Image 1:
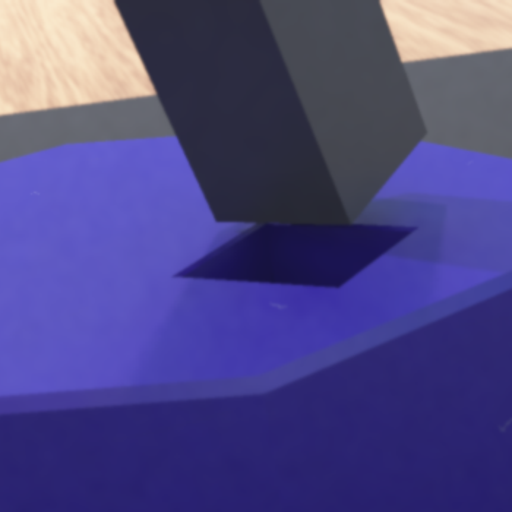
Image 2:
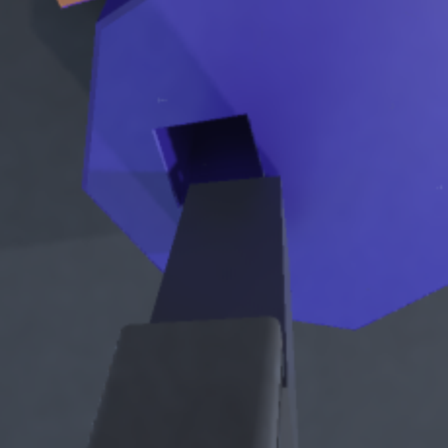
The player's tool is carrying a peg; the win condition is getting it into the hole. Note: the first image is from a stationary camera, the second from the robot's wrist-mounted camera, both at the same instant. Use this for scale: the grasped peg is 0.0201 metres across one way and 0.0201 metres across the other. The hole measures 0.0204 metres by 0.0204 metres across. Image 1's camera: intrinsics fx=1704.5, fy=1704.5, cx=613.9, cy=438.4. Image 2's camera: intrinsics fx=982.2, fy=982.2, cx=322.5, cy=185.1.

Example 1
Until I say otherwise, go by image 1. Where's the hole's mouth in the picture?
(298, 251)

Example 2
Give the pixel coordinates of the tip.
(322, 176)

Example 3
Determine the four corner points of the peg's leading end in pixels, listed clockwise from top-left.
(297, 133), (427, 132), (351, 224), (216, 222)

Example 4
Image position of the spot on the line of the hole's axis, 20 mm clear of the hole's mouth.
(274, 82)

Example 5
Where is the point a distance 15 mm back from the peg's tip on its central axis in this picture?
(278, 70)

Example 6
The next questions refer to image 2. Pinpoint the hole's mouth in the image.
(212, 162)

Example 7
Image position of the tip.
(240, 223)

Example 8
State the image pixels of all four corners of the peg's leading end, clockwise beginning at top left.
(189, 184), (280, 175), (289, 260), (200, 269)

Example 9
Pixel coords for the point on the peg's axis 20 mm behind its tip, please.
(237, 253)

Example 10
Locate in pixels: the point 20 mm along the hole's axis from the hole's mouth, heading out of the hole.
(203, 214)

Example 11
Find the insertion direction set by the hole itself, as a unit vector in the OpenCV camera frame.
[0.00, -0.55, 0.84]

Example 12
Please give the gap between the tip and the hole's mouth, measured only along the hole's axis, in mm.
4.7

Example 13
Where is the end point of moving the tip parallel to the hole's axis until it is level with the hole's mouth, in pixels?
(241, 210)

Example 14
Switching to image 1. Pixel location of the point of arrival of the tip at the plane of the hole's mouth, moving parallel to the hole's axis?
(327, 213)

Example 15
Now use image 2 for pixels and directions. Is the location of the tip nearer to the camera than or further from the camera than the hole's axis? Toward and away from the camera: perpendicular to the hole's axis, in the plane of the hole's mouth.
further

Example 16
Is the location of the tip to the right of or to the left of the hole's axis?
right

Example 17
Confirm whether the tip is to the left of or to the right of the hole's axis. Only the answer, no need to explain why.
right

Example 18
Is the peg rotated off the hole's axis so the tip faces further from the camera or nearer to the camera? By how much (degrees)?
18° further

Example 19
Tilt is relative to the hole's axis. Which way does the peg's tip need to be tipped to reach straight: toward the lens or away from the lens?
Toward the lens, by 18°.

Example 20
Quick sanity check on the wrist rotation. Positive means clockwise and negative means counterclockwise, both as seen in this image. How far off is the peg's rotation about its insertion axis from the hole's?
6°

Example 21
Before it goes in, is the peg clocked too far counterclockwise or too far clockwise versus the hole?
clockwise
